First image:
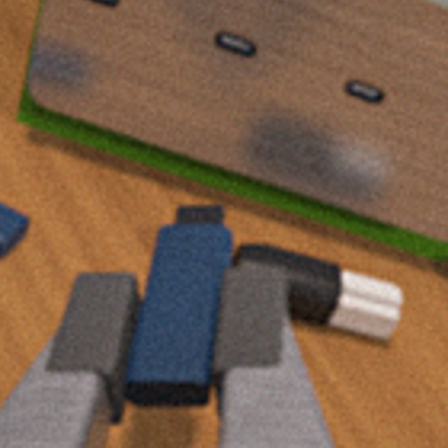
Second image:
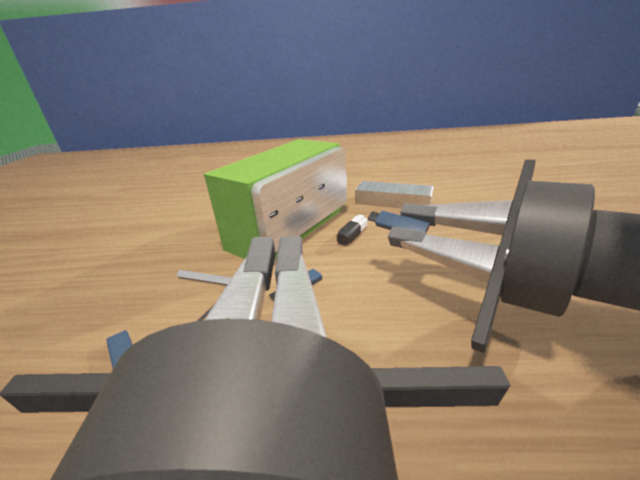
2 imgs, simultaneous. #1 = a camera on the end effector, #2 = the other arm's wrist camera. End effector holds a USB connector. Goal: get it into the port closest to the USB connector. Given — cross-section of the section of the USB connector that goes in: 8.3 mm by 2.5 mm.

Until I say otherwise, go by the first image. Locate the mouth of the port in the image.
(235, 44)
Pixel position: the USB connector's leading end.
(201, 209)
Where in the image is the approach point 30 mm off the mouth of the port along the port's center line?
(223, 112)
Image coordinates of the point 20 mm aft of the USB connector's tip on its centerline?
(186, 292)
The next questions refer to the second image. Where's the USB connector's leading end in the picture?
(369, 215)
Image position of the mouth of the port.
(299, 199)
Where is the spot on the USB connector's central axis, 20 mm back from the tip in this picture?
(396, 223)
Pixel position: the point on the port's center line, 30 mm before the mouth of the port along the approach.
(330, 206)
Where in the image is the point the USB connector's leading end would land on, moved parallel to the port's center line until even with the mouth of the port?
(298, 199)
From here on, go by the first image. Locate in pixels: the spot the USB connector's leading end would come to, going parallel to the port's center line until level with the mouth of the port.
(231, 42)
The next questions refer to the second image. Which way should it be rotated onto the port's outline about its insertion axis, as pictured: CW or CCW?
CW
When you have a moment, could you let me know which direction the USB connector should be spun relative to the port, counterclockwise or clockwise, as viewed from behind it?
Clockwise
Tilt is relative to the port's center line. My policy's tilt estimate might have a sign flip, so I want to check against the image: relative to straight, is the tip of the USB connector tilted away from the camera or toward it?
The tip is tilted toward the camera.
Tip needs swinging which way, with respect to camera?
Away from the camera.
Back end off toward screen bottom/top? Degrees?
Toward screen bottom, 3°
